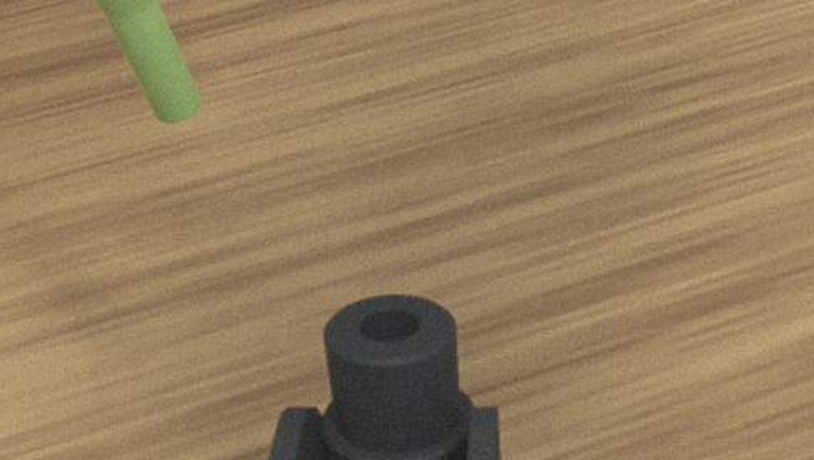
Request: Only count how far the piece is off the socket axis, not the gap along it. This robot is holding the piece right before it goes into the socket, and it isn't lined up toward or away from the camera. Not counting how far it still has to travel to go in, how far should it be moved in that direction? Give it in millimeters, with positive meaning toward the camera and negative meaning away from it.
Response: +28 mm

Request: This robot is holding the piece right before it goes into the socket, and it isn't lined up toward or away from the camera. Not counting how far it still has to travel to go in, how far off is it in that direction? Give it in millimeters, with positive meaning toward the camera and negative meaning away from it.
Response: -28 mm

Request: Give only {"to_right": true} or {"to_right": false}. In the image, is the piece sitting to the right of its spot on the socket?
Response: {"to_right": false}

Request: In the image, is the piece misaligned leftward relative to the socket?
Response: Yes

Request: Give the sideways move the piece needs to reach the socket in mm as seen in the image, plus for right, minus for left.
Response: +17 mm

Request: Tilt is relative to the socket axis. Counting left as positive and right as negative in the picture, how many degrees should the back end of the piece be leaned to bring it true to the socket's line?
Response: -11°

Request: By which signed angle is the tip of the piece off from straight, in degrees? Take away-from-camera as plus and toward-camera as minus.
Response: +12°
